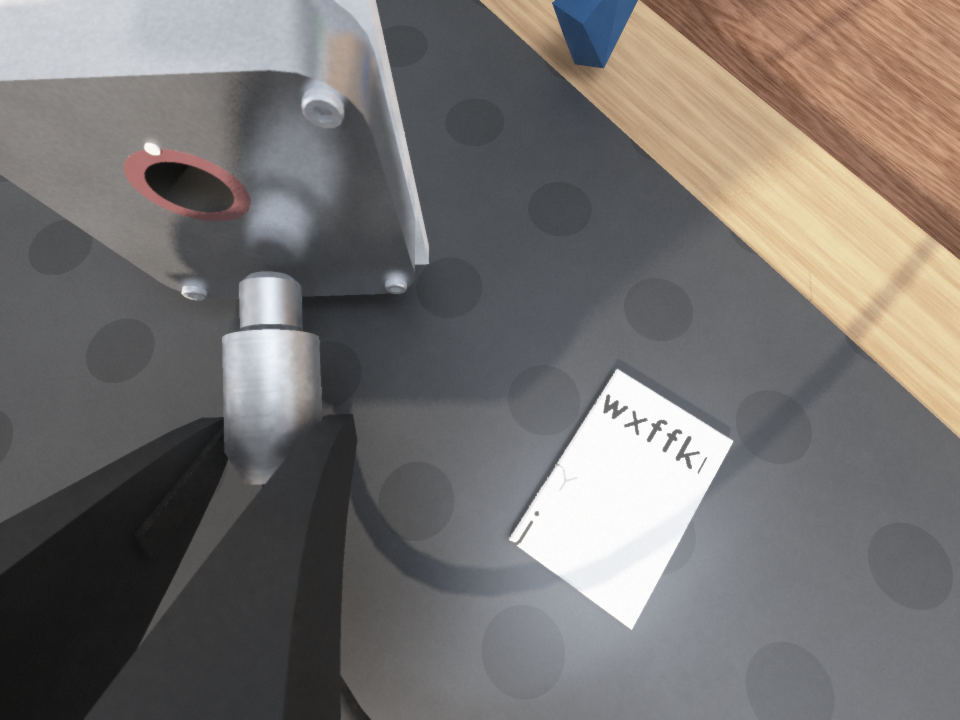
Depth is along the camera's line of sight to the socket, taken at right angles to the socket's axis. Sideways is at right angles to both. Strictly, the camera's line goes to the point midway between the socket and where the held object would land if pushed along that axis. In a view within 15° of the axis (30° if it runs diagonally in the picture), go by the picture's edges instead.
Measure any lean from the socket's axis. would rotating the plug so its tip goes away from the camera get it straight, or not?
yes
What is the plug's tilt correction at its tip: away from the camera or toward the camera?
The tip needs 8° away from the camera.
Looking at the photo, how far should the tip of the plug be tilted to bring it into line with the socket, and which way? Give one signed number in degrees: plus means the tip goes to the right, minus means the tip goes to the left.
8°
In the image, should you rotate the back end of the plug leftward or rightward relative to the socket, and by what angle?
Leftward, 8°
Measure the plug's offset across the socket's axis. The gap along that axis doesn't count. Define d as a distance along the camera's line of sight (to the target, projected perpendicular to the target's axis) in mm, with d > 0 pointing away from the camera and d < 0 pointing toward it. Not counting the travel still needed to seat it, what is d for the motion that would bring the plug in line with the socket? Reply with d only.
-21
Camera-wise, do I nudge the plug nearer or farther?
nearer
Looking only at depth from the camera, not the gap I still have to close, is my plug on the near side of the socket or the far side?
It's on the far side.
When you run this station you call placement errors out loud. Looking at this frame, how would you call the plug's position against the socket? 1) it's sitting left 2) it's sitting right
2
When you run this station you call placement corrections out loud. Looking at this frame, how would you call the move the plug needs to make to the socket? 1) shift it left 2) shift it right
1
